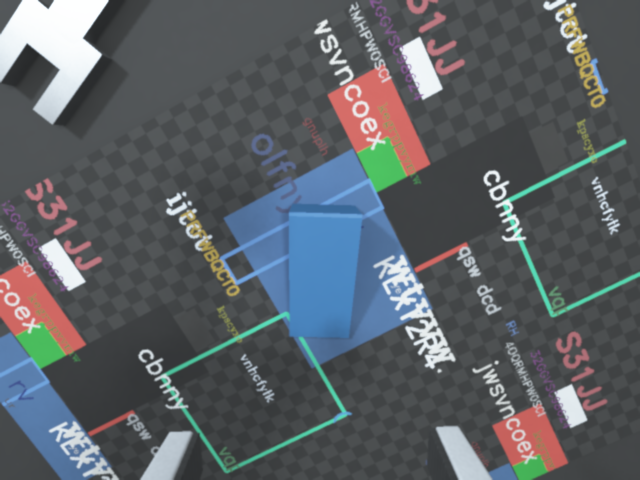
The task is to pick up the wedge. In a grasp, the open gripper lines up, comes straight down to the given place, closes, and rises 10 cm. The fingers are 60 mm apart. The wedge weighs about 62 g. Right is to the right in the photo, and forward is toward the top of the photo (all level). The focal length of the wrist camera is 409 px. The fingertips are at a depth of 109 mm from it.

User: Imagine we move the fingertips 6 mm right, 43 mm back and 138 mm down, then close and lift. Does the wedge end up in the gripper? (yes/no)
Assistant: no

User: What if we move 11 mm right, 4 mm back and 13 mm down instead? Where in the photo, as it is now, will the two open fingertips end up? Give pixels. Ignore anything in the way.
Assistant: (252, 431) and (451, 428)

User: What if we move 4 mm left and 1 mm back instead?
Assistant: (187, 455) and (412, 450)

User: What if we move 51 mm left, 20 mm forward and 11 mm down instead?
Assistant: (22, 362) and (238, 359)

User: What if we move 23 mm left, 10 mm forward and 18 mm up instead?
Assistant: (67, 472) and (346, 466)

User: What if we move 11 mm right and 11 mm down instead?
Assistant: (248, 424) and (453, 420)

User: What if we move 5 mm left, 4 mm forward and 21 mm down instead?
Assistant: (202, 391) and (393, 387)
